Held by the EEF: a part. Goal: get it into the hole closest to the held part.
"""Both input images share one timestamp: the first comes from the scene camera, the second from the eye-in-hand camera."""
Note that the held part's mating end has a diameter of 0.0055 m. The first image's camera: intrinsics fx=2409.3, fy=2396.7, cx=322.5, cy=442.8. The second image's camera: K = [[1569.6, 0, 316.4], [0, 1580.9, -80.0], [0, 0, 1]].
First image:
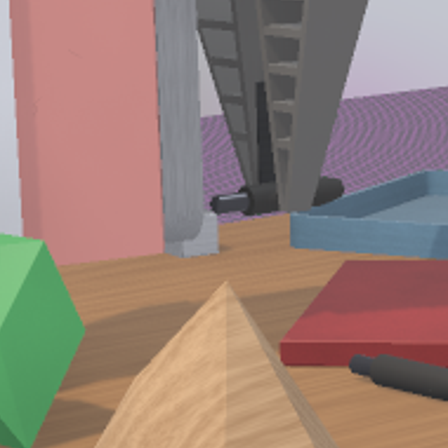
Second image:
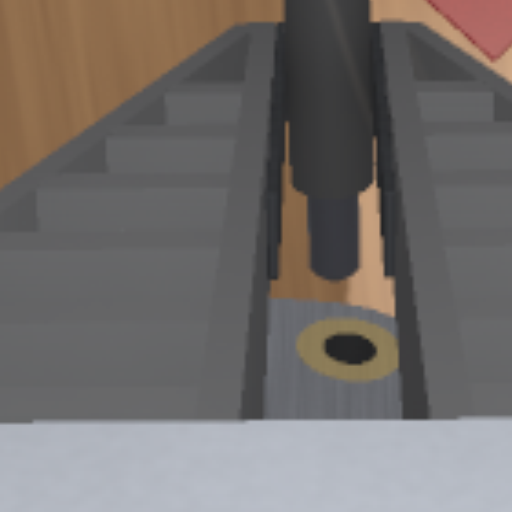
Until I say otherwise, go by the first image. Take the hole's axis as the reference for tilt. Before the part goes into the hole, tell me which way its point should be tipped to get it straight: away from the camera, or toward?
Away
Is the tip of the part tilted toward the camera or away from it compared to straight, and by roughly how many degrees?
Toward the camera, 7°
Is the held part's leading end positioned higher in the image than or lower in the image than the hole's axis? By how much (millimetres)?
0 mm
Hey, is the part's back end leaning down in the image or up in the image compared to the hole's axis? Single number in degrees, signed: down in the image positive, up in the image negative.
-1
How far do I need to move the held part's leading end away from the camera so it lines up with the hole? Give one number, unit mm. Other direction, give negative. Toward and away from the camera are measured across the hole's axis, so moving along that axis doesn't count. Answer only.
-2
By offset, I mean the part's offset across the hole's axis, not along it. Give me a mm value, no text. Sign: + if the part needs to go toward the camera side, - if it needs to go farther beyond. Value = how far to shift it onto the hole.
2
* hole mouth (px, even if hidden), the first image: [188, 209]
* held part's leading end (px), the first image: [213, 205]
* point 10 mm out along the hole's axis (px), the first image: [219, 206]
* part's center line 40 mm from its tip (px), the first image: [327, 189]
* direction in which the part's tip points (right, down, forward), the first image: [-0.81, 0.17, -0.56]
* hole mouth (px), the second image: [349, 348]
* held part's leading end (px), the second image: [335, 271]
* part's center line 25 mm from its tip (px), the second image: [328, 54]
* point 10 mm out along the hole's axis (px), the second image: [358, 267]
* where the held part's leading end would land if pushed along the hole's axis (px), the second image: [327, 346]
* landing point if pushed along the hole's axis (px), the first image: [184, 208]
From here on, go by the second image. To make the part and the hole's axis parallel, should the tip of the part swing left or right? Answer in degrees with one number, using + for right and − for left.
-7
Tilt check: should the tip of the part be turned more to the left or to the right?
left
